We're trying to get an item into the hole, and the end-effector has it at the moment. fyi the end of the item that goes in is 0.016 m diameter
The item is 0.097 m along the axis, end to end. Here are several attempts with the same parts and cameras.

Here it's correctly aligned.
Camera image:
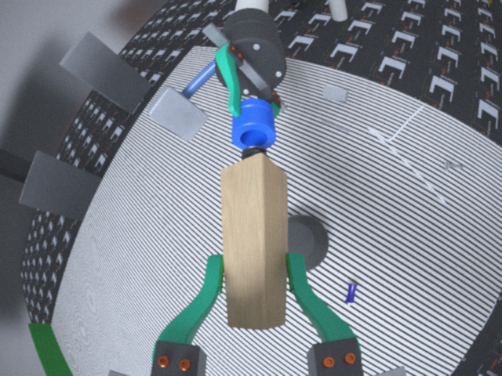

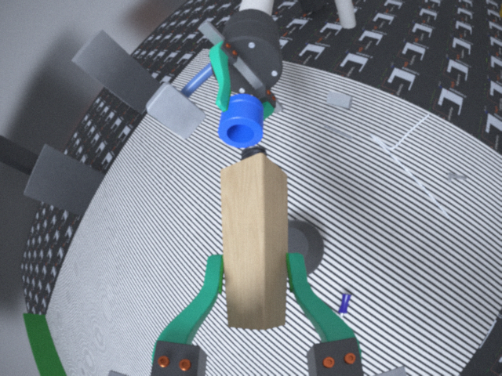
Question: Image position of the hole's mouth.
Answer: x=240, y=134

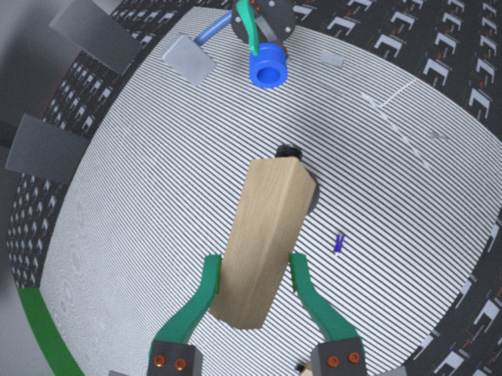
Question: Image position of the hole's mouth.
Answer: x=268, y=75

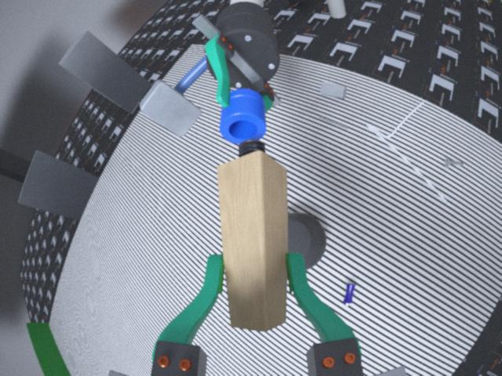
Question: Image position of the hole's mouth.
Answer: x=242, y=130

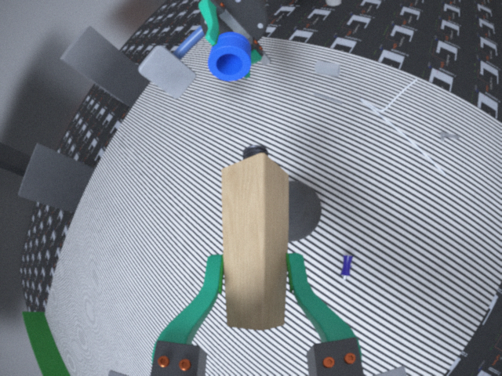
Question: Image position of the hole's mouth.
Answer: x=229, y=64

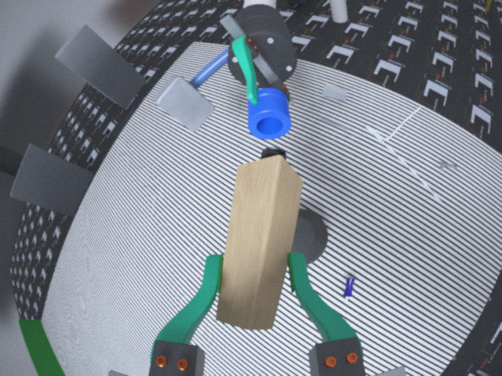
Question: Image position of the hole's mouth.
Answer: x=269, y=126

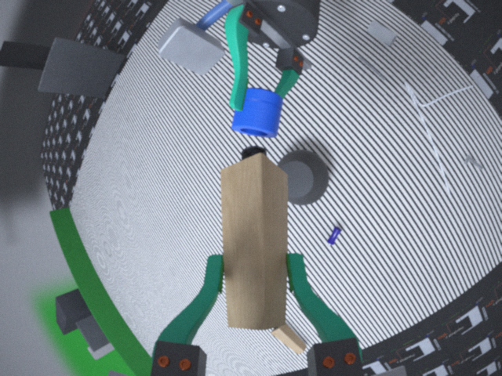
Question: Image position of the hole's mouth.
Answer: x=254, y=132

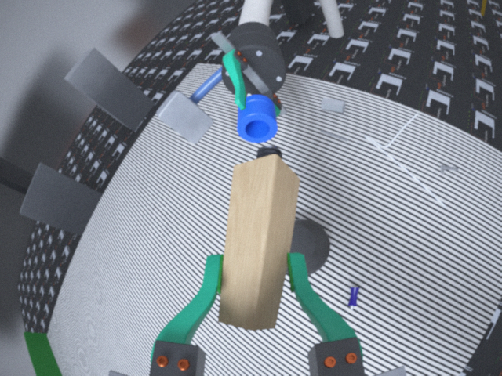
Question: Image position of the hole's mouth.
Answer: x=257, y=129
